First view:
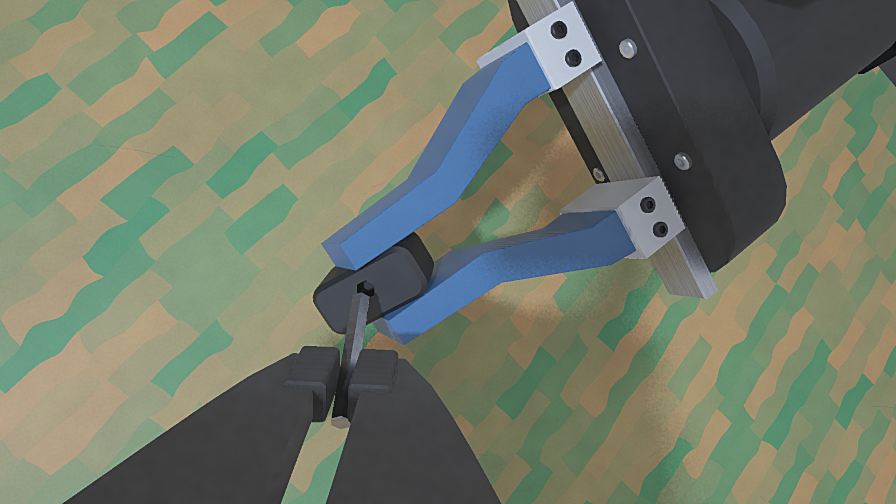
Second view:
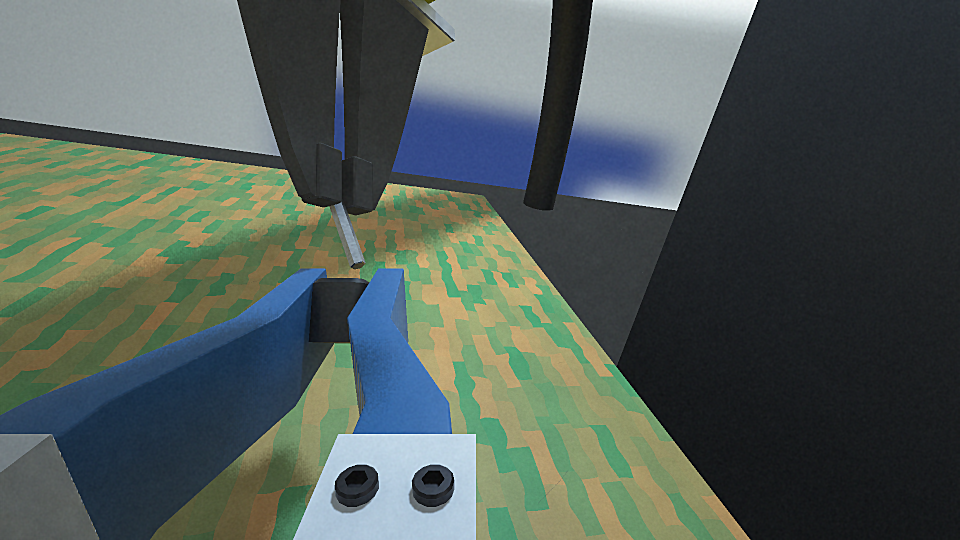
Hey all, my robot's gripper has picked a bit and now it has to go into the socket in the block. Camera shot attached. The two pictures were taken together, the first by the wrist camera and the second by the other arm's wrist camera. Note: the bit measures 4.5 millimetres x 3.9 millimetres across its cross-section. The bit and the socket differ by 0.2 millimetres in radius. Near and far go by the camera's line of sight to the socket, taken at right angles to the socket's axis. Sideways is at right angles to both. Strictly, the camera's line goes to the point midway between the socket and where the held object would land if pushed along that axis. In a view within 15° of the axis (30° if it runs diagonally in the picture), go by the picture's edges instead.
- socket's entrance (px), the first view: [365, 289]
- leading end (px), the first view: [361, 298]
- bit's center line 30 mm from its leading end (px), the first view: [343, 406]
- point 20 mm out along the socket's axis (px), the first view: [346, 323]
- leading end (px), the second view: [358, 266]
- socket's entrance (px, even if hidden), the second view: [357, 285]
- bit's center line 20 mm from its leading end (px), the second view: [338, 208]
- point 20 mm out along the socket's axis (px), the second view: [360, 217]
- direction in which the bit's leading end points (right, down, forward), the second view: [0.39, 0.87, -0.31]
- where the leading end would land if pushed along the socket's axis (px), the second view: [357, 285]
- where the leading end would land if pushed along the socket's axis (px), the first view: [365, 289]
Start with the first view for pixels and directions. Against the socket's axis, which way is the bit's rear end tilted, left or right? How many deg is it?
right, 15 deg
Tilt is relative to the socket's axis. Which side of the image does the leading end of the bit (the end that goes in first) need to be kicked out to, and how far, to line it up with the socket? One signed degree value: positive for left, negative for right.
-15°
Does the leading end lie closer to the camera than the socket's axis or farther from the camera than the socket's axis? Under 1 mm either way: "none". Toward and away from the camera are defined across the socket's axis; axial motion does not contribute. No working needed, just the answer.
none
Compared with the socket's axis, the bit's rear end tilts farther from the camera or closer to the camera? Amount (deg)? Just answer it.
farther, 20 deg
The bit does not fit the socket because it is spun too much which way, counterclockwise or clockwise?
clockwise
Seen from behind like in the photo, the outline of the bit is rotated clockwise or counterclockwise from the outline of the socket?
clockwise
